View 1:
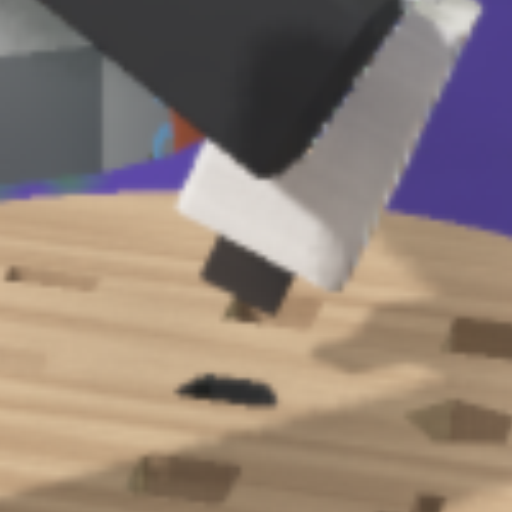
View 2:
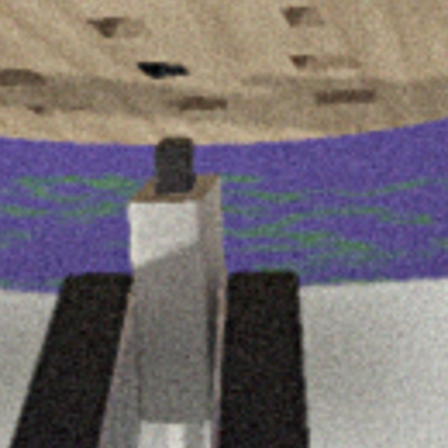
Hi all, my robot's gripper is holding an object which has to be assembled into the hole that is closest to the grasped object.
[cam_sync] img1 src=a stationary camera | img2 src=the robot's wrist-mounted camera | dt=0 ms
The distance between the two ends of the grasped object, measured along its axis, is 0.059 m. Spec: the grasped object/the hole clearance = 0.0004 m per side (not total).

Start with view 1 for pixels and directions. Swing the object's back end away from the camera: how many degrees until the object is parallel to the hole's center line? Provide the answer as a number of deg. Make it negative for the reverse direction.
5

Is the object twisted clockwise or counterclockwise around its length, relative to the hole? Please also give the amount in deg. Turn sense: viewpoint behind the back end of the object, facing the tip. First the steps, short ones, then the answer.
Across its tip, its midline runs from (204, 269) to (279, 310)
Matched to the hole, that would run from (203, 270) to (280, 309)
So it's rolled about 2° clockwise
=> 2° clockwise

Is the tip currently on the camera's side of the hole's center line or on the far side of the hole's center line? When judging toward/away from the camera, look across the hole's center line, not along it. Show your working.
View 1: tip at (242, 290), hole at (230, 390)
View 2: tip at (174, 141), hole at (164, 70)
Let g be the gap along the axis, d the offset away from view 1's camera, and s the offset to the right in view 1
s ≈ 0.5 mm
In view 1 it looks 8.2 mm out along the axis: 0.92 g + 0.38 d = 8.2
In view 2 it looks 1.3 mm across the axis (right is positive): 0.92 d + 0.4 s = 1.3
Solving: g = 8.4 mm, d = 1.2 mm
=> Far side

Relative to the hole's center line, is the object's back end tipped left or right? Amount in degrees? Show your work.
Tip at (242, 290)
10 mm back along its center line: (290, 187)
If it were straight, that would be at (249, 172)
The difference has a component of 42.1 px right
At about 12.36 px/mm, that's 42.1 / 12.36 = 3.4 mm
Its back end leans asin(3.4 / 10) = 20° that way, so its tip points left
=> 20° right

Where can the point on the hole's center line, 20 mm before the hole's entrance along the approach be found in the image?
(243, 157)

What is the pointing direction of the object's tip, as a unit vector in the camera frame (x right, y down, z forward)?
[-0.42, 0.72, 0.56]

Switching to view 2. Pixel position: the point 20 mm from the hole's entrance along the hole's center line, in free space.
(161, 244)

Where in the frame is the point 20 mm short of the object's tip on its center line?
(181, 314)

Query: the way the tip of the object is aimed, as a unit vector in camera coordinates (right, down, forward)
[-0.04, -1.00, -0.01]

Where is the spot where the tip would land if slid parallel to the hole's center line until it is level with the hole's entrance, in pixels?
(175, 70)

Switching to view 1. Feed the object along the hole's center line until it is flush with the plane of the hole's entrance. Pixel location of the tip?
(236, 385)

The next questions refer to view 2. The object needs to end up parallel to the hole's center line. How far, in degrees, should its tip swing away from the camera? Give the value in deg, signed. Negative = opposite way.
20

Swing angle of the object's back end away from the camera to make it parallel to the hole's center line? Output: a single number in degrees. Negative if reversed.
-20
